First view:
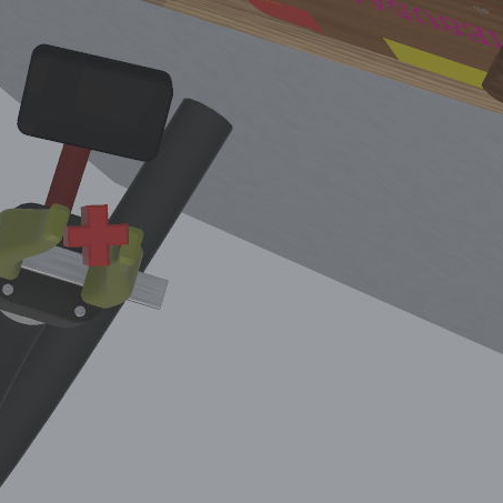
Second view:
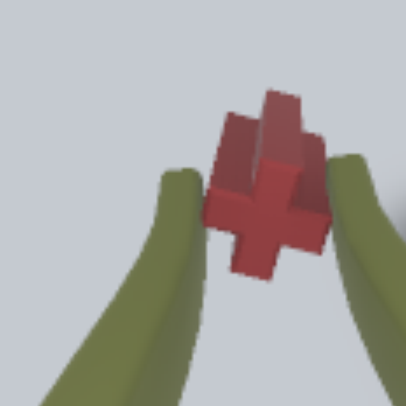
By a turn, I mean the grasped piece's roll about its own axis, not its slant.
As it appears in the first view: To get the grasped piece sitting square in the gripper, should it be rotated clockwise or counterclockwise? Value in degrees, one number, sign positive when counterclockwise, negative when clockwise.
-19
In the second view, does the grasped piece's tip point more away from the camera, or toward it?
away
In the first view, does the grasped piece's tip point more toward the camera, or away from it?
toward
